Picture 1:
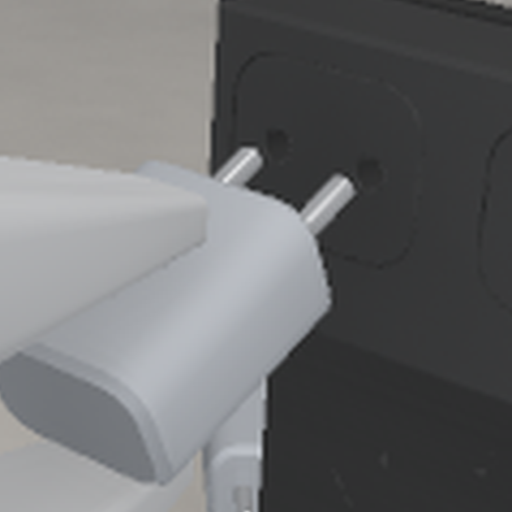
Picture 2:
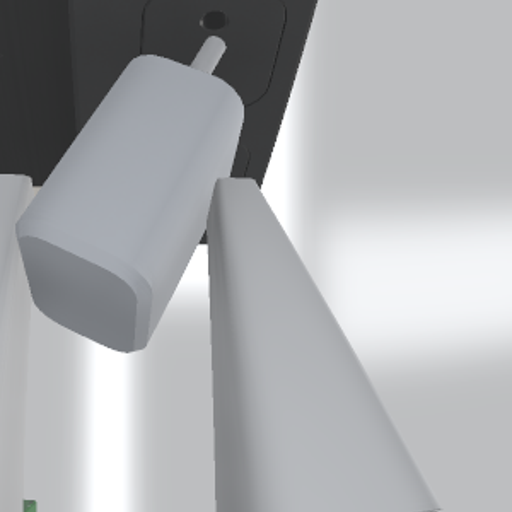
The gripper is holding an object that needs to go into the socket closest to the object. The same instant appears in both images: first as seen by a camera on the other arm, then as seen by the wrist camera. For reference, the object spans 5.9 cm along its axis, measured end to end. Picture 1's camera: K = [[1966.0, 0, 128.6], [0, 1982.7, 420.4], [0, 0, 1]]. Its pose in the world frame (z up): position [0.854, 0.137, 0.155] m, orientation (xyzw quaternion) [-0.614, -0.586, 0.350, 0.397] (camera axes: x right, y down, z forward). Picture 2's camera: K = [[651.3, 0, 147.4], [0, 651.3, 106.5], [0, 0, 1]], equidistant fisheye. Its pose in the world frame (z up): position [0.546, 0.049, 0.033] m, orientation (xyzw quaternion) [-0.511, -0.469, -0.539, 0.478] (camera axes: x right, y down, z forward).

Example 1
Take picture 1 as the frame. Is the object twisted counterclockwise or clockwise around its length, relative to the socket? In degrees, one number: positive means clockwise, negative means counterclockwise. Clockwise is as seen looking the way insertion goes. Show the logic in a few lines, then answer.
Across its tip, its midline runs from (243, 152) to (355, 188)
Matched to the socket, that would run from (243, 152) to (355, 188)
So it's rolled about 0°
So: 0

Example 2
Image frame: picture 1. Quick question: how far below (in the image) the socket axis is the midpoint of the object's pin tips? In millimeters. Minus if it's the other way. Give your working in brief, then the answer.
Tip at (298, 169), socket at (321, 159)
Gap along the axis ≈ 6.5 mm
Pushed straight in, it lands at (322, 160)
Its miss has a component of 1.2 px toward the bottom of the picture
Scale that way ≈ 6.15 px/mm
Offset = 1.2 / 6.15 = 0.2 mm
So: 0.2

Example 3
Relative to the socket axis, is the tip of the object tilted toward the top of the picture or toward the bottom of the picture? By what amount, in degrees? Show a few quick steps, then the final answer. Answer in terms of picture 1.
Tip at (298, 169)
50 mm back along its center line: (102, 372)
If it were straight, that would be at (86, 245)
The difference has a component of 127.3 px toward the bottom of the picture
At about 6.78 px/mm, that's 127.3 / 6.78 = 18.8 mm
Its back end leans asin(18.8 / 50) = 22° that way, so its tip points toward the top of the picture
So: up, 22°

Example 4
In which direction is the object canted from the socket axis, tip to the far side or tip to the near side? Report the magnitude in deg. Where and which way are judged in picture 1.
near side, 14°
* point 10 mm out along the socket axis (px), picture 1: (284, 173)
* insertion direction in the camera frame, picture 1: [0.67, -0.30, 0.67]
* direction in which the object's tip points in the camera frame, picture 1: [0.63, -0.66, 0.40]
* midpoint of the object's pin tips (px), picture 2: (211, 75)
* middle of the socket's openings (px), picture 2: (209, 53)
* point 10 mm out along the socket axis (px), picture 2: (213, 86)
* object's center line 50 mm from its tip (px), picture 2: (103, 260)
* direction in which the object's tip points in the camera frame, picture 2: [0.43, -0.67, 0.61]
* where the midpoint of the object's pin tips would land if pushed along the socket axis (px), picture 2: (209, 53)

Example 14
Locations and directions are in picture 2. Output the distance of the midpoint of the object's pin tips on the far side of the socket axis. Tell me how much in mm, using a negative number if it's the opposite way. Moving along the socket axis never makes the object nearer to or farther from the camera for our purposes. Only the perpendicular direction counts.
0.1
